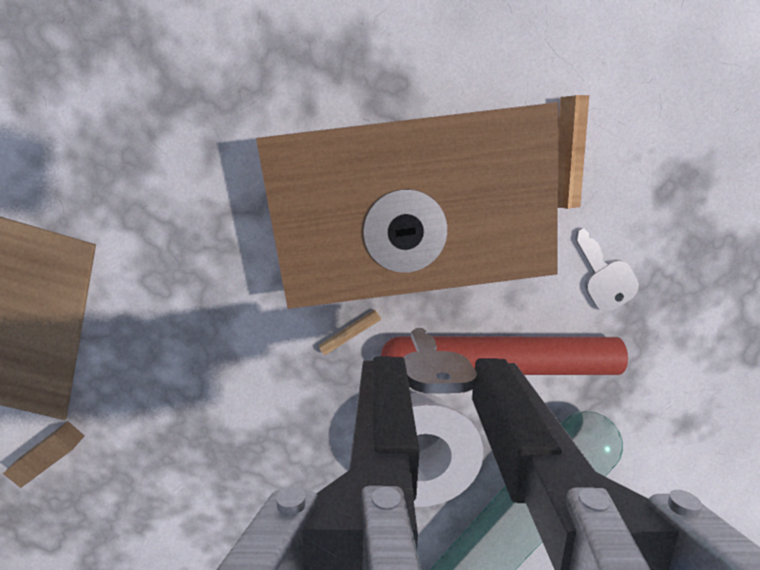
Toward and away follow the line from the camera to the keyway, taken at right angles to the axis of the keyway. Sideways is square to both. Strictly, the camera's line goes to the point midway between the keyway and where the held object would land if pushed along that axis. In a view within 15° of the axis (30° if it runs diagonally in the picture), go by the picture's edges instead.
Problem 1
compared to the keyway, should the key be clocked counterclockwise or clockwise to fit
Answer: counterclockwise
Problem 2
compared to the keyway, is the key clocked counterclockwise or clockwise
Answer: clockwise
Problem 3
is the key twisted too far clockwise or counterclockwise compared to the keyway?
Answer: clockwise
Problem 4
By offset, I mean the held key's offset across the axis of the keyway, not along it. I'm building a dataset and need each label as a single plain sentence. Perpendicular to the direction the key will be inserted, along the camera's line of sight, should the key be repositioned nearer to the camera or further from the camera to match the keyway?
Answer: It should be repositioned nearer to the camera.
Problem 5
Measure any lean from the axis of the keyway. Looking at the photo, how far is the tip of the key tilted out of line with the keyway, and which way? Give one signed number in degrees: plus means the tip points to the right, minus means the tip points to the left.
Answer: -2°
